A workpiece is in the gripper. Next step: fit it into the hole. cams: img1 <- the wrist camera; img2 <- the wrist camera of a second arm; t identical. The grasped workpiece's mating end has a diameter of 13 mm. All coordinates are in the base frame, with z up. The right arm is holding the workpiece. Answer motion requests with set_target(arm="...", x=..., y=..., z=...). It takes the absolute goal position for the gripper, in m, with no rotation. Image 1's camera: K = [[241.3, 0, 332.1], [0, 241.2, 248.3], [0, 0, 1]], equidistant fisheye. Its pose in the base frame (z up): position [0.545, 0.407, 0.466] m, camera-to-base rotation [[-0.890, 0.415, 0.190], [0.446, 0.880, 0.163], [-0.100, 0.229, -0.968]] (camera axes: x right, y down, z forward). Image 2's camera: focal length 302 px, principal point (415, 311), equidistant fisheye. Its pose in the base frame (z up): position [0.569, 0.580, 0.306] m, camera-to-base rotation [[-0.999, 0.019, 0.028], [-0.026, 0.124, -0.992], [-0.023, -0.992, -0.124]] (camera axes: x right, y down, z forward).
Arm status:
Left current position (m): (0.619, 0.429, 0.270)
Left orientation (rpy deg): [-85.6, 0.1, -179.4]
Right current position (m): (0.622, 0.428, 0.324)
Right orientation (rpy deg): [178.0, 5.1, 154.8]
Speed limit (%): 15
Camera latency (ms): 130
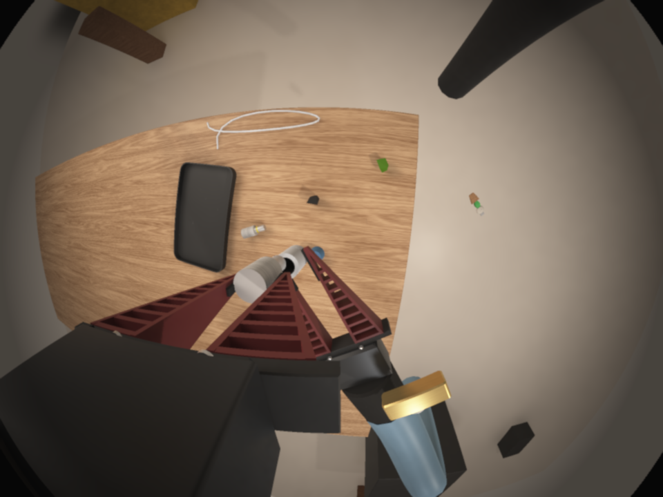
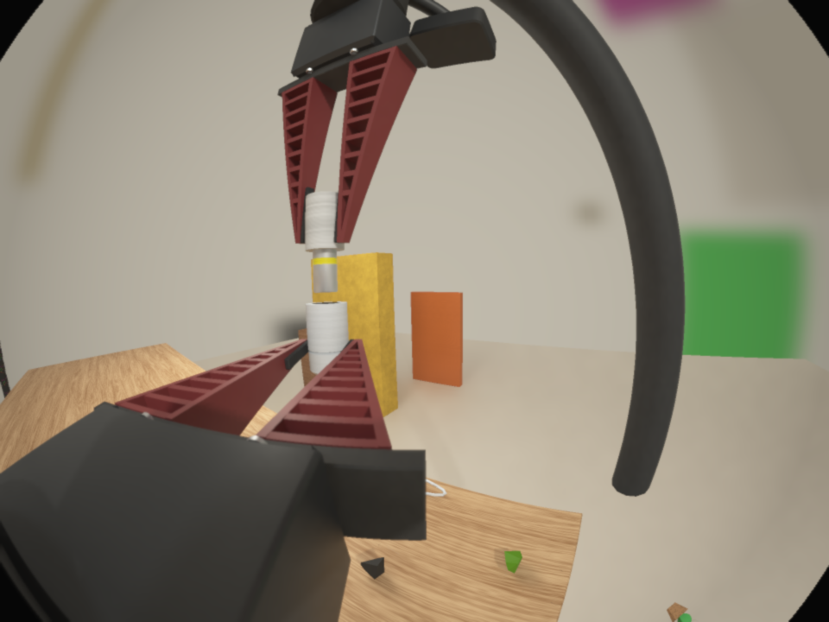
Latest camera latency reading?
130 ms
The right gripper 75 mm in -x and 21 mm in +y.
set_target(arm="right", x=0.547, y=0.449, z=0.324)
